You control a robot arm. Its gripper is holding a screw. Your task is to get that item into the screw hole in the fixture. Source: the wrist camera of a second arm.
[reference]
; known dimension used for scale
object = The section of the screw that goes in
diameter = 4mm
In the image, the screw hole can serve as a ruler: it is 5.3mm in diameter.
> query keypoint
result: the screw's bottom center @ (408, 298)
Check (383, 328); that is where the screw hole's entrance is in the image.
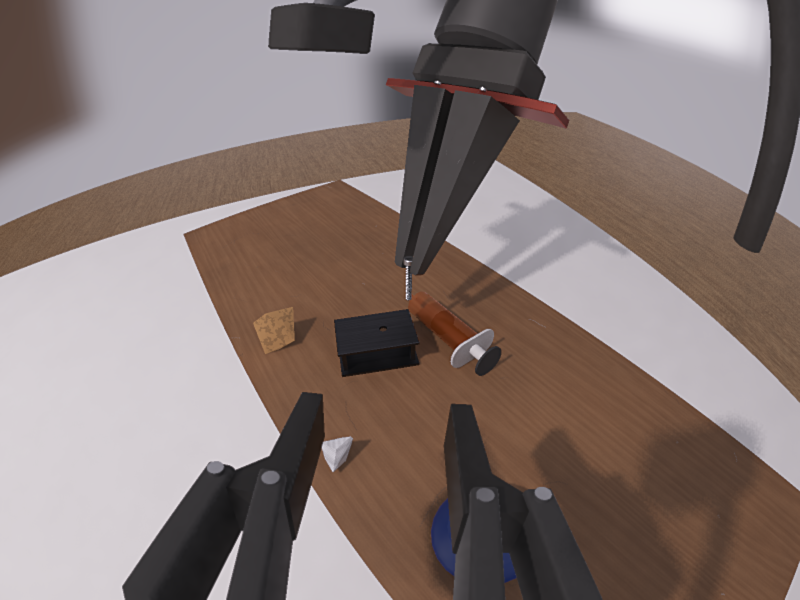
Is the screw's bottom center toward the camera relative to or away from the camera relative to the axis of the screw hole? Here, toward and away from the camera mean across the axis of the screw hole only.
away

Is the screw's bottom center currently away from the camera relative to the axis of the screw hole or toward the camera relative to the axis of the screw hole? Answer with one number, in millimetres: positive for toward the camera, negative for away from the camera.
-16.5

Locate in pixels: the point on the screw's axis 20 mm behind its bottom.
(409, 274)

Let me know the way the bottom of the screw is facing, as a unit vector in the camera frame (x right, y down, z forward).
[-0.01, 0.80, 0.59]

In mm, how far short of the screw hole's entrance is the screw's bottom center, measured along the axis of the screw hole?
11.0 mm

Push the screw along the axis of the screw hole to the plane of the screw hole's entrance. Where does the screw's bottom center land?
(408, 311)

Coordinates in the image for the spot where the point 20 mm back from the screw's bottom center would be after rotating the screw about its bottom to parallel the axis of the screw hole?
(408, 274)

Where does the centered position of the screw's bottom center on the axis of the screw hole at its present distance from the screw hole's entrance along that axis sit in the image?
(382, 316)
